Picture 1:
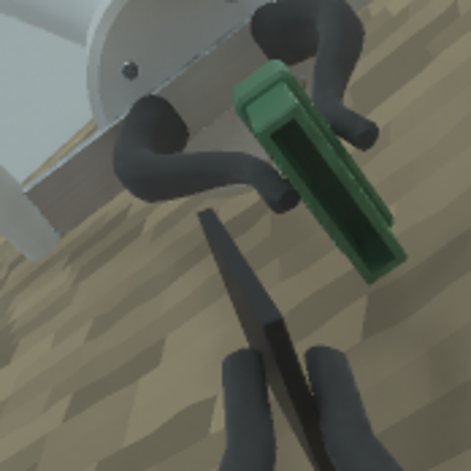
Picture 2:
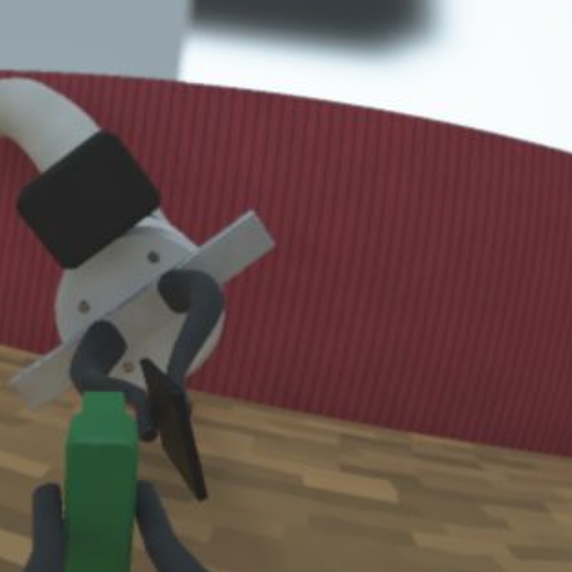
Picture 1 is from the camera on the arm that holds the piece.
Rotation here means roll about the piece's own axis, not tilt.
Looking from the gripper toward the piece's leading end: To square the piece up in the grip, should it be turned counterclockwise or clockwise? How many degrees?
20° clockwise
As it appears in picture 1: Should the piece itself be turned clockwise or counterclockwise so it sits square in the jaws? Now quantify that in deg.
20° clockwise
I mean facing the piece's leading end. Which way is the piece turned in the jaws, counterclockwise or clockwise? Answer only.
Clockwise
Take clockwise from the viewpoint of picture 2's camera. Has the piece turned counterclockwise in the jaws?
No
